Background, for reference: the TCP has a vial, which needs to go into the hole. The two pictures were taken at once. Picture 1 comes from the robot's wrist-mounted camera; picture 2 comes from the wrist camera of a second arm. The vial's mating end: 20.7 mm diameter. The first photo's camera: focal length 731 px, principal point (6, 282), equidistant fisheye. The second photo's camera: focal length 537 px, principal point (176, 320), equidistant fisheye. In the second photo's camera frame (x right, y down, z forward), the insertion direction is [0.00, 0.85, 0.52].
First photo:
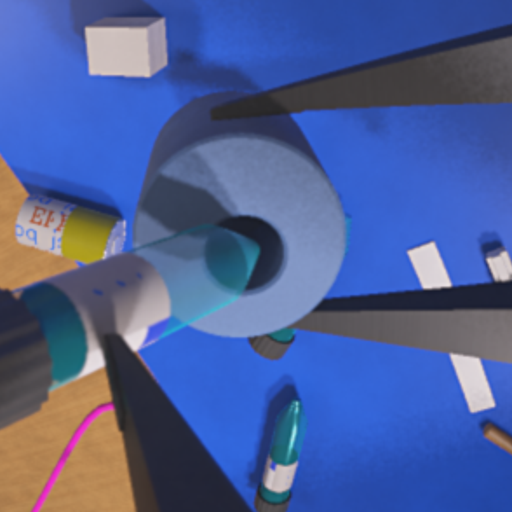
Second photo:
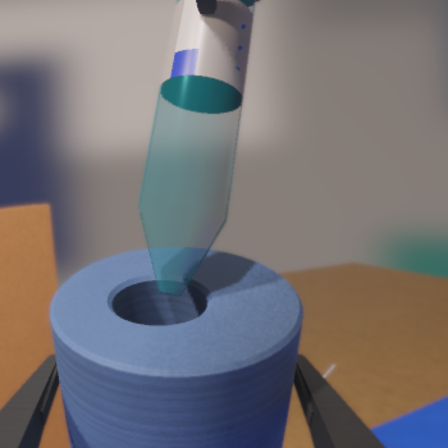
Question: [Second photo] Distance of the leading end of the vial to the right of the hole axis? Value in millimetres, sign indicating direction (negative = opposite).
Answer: +2.4

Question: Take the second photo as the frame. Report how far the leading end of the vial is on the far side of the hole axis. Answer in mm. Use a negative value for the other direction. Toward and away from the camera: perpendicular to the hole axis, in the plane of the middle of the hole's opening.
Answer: -2.0

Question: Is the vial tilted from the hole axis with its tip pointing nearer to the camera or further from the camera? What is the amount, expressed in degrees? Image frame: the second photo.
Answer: nearer, 34°

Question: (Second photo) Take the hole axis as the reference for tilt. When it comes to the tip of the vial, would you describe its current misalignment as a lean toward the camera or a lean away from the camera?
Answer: Toward

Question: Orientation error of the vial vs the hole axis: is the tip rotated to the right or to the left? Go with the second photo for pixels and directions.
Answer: left
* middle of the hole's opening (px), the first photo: (244, 255)
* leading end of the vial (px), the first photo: (251, 248)
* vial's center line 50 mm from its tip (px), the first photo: (132, 299)
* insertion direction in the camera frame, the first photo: [0.25, -0.42, 0.87]
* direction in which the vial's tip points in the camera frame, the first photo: [0.76, -0.25, 0.60]
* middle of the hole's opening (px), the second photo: (159, 297)
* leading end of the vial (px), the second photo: (170, 294)
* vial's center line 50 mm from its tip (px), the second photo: (201, 95)
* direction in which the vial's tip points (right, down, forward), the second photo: [-0.15, 0.99, -0.04]
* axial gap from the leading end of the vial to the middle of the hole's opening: 2.1 mm
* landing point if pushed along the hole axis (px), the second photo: (170, 302)
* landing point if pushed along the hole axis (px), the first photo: (250, 246)
